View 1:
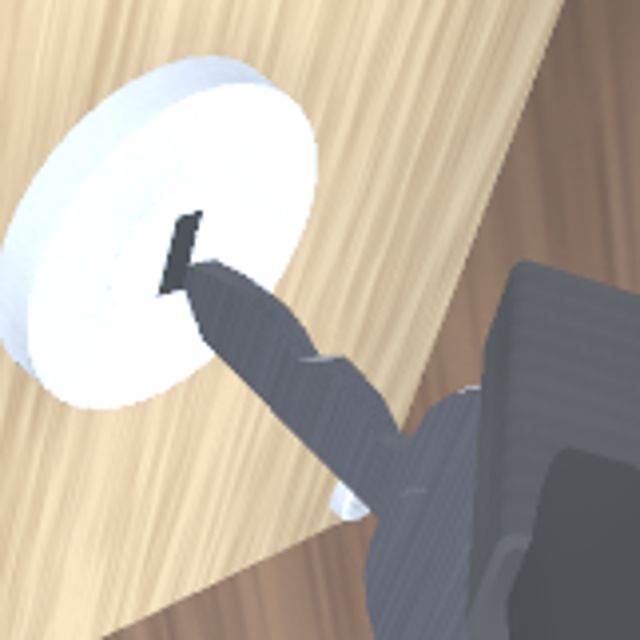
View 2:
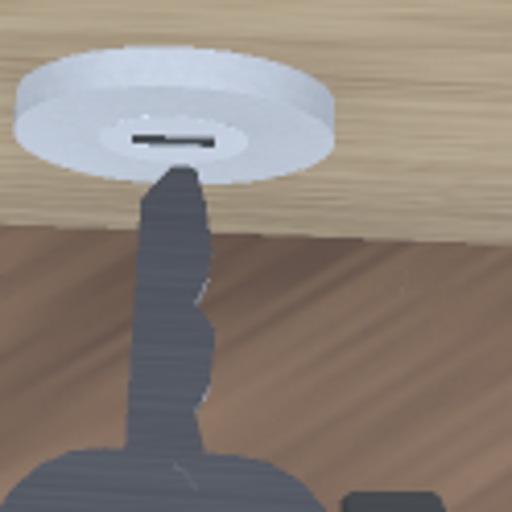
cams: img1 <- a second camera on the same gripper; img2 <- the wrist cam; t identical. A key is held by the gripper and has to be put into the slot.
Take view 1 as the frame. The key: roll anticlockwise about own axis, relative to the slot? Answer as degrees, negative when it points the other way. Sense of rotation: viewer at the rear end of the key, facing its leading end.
0
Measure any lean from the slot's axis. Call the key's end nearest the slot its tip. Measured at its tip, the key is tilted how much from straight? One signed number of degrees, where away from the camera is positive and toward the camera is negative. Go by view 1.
+4°
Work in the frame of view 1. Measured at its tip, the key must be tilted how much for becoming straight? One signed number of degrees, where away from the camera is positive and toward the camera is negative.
-4°
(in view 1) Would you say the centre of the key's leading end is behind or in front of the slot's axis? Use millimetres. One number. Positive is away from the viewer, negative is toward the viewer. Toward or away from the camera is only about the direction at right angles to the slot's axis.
-1.6
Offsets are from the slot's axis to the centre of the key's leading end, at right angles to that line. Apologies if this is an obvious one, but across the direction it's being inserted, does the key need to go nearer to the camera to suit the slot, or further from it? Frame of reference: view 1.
further
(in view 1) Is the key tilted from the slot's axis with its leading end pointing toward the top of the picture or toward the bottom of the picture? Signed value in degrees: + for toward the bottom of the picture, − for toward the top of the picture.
-4
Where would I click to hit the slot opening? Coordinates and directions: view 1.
(179, 253)
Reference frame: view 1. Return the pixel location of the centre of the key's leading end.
(199, 273)
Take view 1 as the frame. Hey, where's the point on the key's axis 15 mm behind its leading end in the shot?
(335, 409)
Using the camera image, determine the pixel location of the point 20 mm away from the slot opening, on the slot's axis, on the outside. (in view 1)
(382, 423)
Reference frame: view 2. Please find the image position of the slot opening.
(173, 140)
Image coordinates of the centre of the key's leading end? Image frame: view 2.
(183, 171)
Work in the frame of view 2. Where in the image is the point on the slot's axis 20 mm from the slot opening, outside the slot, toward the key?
(164, 385)
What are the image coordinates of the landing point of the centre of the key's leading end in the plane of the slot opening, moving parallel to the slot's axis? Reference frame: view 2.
(184, 136)
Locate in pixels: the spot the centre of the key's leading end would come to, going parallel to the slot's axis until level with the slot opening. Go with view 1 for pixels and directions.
(168, 247)
